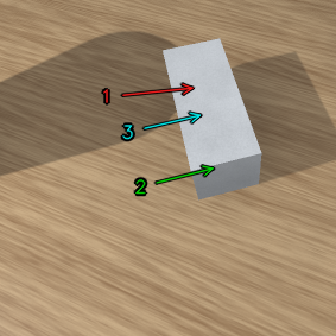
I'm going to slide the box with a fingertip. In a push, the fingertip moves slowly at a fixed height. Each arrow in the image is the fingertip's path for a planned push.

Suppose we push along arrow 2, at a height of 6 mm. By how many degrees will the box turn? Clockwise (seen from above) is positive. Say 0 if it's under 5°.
-24
